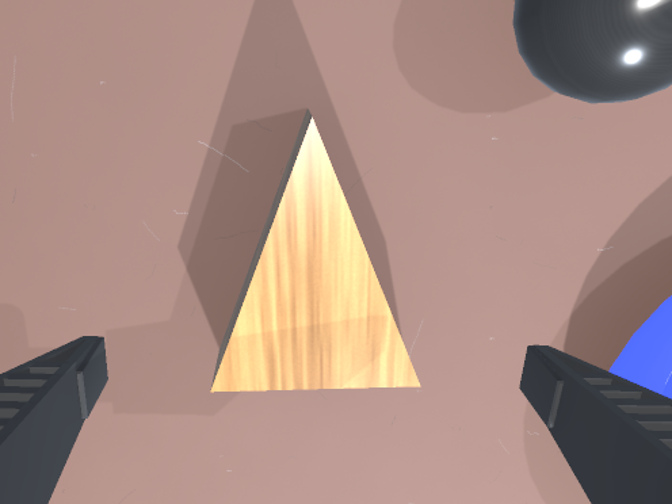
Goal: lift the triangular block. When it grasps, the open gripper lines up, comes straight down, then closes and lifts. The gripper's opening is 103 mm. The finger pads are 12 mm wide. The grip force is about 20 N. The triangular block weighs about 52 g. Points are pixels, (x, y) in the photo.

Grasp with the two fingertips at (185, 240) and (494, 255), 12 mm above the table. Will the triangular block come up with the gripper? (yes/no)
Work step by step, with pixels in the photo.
Way in: clear.
The fingers overlap it by 16 mm from their tips.
Width at the pads: 37 mm
Once gripped, the pads press on it about 20° from head-on.
Weight: about 52 g
Center of mass: (312, 290), 15 mm horizontally from the middle of where it's gripped
The pads can hold that.
Answer: yes
